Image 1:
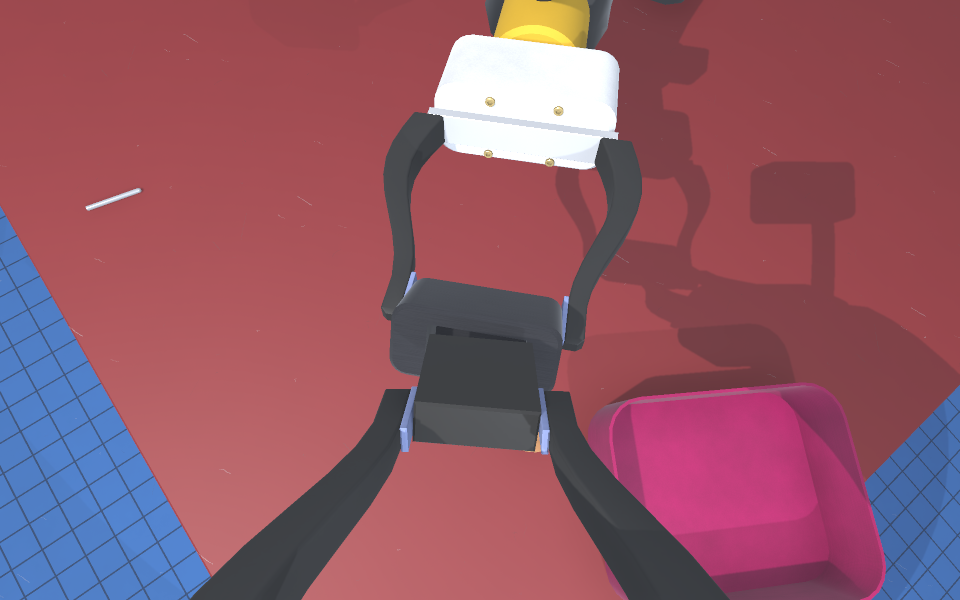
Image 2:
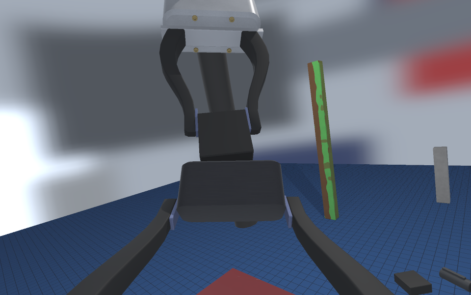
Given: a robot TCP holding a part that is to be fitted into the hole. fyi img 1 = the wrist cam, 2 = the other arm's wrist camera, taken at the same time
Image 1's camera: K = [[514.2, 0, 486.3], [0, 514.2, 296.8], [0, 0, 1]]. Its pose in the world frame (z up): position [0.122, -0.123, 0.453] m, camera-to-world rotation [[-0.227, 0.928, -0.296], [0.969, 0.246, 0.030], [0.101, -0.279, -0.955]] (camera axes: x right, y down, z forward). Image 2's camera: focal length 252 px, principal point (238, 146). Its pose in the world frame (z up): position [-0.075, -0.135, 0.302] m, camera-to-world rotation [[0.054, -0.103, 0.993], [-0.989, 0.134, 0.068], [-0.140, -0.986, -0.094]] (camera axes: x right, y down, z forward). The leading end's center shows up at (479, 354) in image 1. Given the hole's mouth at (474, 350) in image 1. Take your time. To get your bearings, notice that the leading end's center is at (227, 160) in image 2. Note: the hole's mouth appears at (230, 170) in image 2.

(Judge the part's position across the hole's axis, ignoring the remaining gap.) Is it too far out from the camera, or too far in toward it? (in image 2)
Too far in toward the camera, 2.0 mm.
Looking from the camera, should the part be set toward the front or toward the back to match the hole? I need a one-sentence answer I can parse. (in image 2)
It should be set toward the back.
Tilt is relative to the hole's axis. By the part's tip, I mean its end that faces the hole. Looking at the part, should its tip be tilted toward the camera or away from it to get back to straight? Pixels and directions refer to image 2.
away
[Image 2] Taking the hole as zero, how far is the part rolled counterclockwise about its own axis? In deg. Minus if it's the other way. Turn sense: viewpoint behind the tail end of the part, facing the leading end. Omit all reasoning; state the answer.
+1
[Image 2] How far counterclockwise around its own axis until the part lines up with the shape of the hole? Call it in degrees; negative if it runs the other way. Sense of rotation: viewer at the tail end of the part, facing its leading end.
-1
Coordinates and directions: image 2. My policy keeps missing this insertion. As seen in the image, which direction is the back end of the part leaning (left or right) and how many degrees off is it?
Left, 7 degrees
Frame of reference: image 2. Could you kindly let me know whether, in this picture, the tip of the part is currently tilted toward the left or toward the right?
The tip is tilted toward the right.
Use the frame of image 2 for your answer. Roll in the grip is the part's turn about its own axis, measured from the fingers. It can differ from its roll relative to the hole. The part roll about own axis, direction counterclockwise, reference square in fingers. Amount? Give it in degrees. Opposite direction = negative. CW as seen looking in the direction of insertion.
-5
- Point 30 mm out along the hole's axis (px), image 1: (460, 396)
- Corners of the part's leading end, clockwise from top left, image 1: (431, 334), (529, 343), (525, 374), (430, 365)
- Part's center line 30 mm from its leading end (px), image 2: (222, 126)
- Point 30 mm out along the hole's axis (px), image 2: (231, 133)
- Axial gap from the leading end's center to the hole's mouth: 6.3 mm
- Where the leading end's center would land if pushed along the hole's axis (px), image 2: (227, 168)
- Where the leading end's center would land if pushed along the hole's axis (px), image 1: (481, 346)
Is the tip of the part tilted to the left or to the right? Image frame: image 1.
The tip is tilted to the left.
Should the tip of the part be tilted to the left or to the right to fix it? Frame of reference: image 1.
The tip should be tilted to the right.
